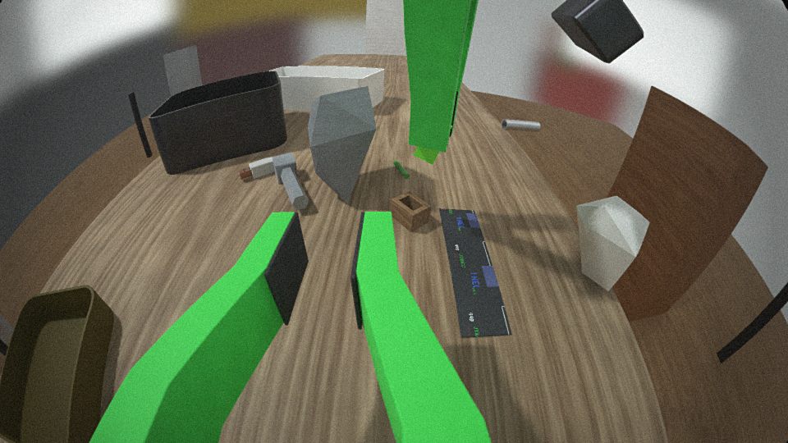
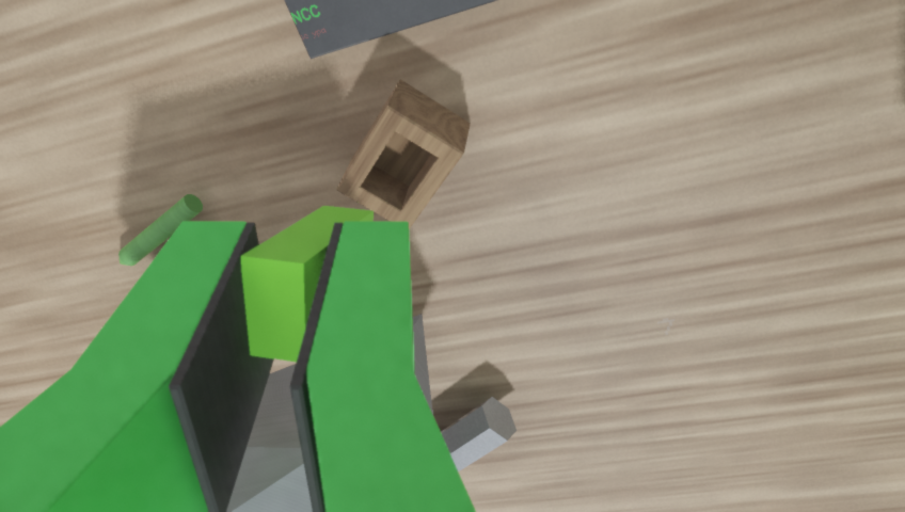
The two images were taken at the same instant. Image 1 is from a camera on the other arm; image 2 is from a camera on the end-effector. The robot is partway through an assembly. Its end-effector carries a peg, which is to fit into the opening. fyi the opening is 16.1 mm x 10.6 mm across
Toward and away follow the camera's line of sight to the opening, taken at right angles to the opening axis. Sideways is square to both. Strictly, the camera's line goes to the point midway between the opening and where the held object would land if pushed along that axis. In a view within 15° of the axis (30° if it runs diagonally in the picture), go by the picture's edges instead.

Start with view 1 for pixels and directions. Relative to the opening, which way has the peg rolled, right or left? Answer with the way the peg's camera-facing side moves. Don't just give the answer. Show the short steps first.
Across its tip, its midline runs from (414, 153) to (433, 162)
Matched to the opening, that would run from (417, 152) to (431, 163)
So it's rolled about 32° right
Final answer: right
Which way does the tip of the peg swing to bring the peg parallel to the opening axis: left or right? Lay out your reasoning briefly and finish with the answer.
Tip at (424, 158)
10 mm back along its center line: (430, 145)
If it were straight, that would be at (426, 144)
The difference has a component of 4.5 px right
At about 1.54 px/mm, that's 4.5 / 1.54 = 2.9 mm
Its tail end leans asin(2.9 / 10) = 17° that way, so its tip points left
Final answer: right
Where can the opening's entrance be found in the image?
(411, 202)
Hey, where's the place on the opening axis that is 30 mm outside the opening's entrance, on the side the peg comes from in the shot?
(415, 167)
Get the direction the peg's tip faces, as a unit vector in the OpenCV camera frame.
[-0.35, 0.72, 0.60]
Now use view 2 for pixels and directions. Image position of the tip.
(348, 248)
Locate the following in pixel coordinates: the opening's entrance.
(398, 172)
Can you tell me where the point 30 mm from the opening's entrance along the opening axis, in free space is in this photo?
(369, 250)
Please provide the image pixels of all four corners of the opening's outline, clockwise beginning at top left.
(394, 131), (437, 158), (400, 211), (359, 187)
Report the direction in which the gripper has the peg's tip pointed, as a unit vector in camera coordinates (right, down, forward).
[0.22, -0.31, 0.93]
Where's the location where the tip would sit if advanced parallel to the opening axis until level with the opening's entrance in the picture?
(388, 150)
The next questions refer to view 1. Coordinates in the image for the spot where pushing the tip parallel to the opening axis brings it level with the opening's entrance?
(418, 202)
